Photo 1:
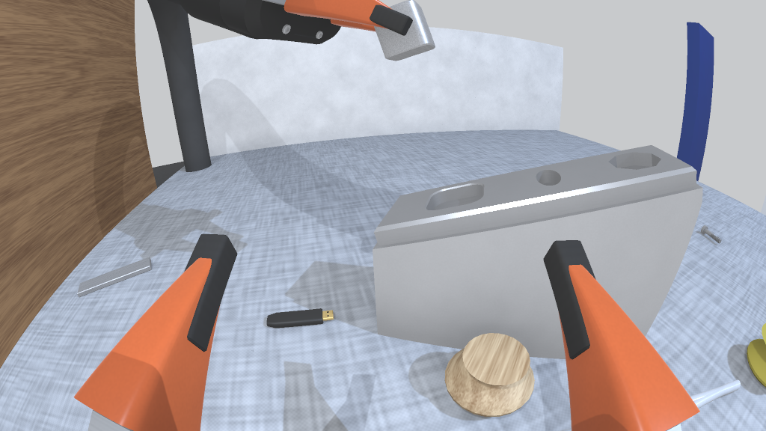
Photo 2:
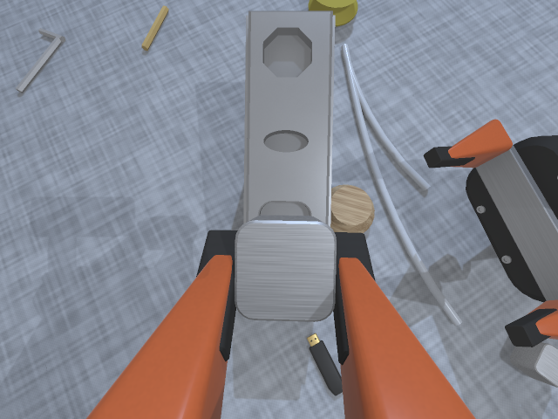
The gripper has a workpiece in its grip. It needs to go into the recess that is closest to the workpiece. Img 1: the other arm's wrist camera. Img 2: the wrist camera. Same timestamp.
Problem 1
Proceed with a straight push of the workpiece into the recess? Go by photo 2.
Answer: Yes. It's lined up and straight, so push it straight in.
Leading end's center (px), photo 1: (411, 53)
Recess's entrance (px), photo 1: (455, 195)
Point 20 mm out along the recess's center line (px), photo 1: (445, 159)
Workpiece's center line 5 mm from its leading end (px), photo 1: (408, 43)
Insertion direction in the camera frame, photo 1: [0.32, 0.90, 0.31]
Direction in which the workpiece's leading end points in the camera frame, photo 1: [0.31, 0.90, 0.31]
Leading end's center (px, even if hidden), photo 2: (285, 252)
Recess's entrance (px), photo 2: (284, 228)
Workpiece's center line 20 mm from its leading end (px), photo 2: (285, 268)
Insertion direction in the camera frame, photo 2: [0.03, -0.03, 1.00]
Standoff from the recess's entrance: 75.5 mm
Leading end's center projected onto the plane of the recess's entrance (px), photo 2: (285, 227)
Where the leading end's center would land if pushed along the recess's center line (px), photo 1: (455, 196)
